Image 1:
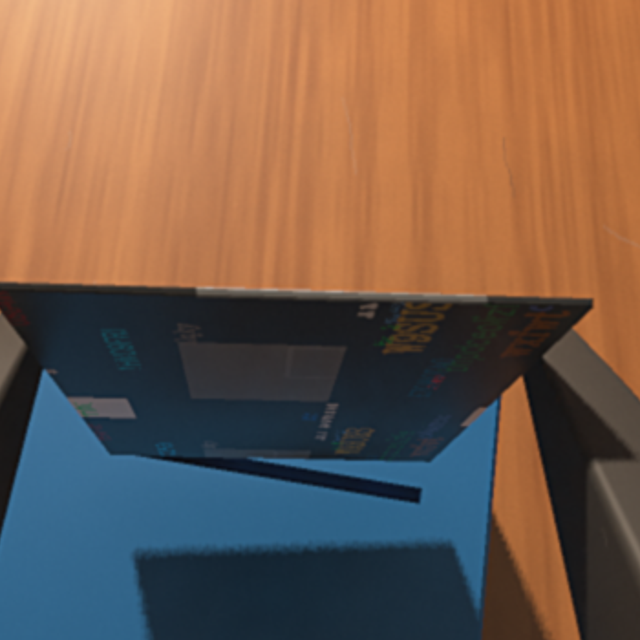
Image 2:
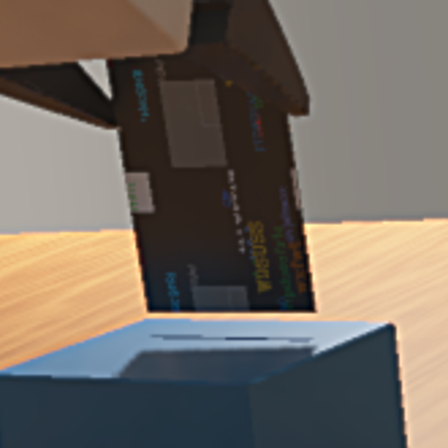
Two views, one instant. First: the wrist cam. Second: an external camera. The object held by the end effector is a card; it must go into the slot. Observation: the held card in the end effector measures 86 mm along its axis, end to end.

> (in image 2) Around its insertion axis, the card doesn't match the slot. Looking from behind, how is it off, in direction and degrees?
Counter-clockwise by 9°
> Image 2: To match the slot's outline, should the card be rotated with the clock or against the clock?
with
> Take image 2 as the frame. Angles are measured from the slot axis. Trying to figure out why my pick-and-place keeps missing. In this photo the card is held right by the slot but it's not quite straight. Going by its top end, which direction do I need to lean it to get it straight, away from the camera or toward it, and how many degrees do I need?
Away from the camera, 9°
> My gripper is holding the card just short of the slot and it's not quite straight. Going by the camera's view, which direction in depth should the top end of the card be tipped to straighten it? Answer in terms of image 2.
Away from the camera
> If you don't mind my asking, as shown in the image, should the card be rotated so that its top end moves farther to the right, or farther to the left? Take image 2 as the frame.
Its top end should move 3° farther to the right.
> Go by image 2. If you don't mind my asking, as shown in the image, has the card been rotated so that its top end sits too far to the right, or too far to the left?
Its top end sits 3° too far to the left.
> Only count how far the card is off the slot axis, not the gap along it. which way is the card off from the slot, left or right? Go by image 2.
right
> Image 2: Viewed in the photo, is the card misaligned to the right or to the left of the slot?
Right
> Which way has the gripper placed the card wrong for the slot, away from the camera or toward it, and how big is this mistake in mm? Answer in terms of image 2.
Toward the camera, 0.8 mm.
